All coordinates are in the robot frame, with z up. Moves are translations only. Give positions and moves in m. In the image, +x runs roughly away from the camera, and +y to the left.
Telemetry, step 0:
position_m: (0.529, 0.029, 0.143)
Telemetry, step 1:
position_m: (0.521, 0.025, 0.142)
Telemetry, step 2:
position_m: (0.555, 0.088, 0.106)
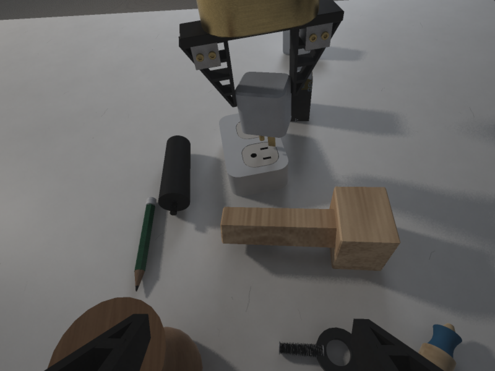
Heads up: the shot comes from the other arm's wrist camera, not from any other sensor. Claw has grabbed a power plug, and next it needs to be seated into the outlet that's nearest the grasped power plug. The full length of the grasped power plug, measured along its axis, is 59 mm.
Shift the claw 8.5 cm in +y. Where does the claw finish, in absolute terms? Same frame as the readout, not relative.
(0.555, 0.173, 0.106)

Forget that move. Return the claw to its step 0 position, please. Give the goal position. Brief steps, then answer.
Now at (0.555, 0.088, 0.106)
Move by (-0.026, -0.059, 0.037)
x: 0.555 - 0.026 = 0.529
y: 0.088 - 0.059 = 0.029
z: 0.106 + 0.037 = 0.143
Answer: (0.529, 0.029, 0.143)
